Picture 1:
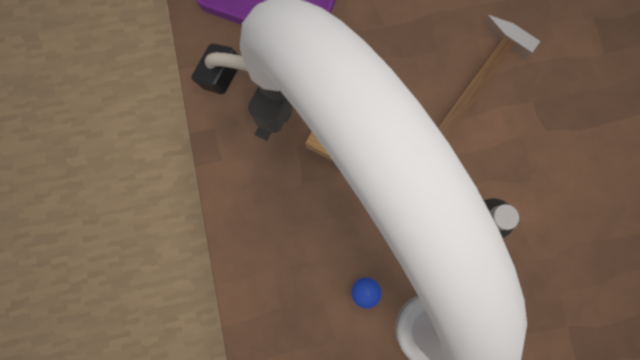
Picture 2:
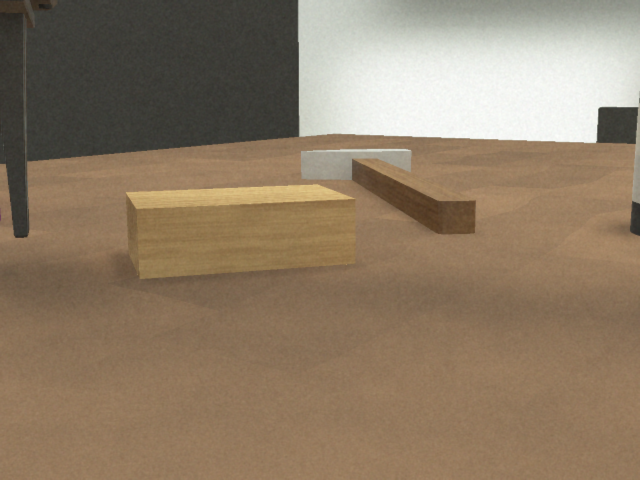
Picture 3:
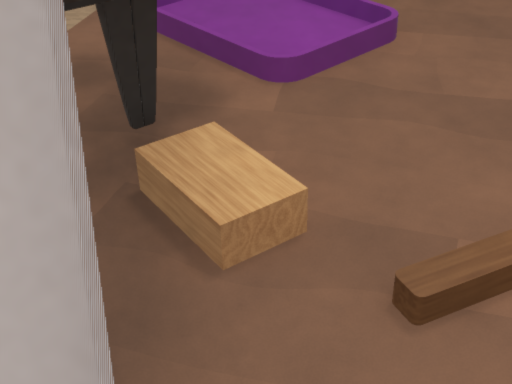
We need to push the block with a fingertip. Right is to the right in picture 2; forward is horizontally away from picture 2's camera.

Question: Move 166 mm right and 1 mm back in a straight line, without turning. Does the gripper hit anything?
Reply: Yes
